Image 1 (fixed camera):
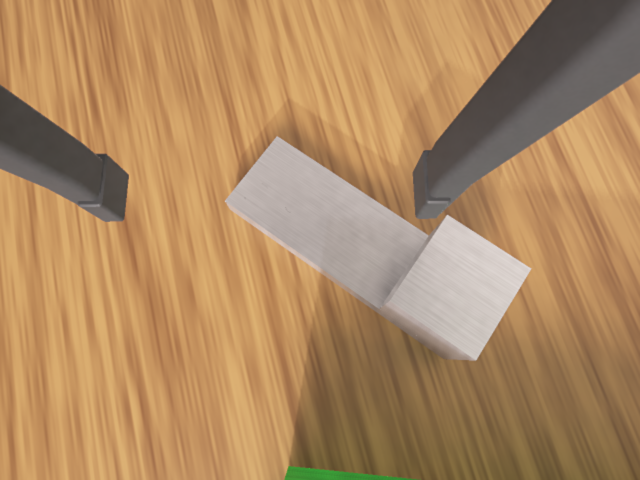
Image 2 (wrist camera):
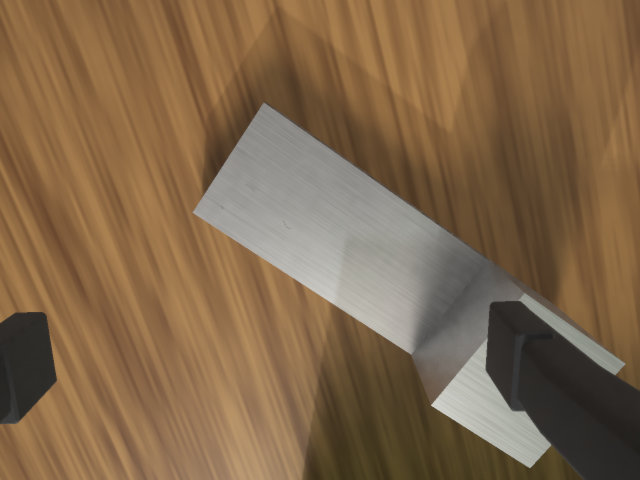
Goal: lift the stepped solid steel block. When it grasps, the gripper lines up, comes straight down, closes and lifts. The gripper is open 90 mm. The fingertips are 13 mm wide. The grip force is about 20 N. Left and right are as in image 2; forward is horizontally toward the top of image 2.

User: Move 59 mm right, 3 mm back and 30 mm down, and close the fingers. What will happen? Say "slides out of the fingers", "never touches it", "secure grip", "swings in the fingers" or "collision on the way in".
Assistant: slides out of the fingers

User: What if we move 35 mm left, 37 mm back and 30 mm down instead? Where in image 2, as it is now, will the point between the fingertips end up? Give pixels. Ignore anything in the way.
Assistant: (156, 418)
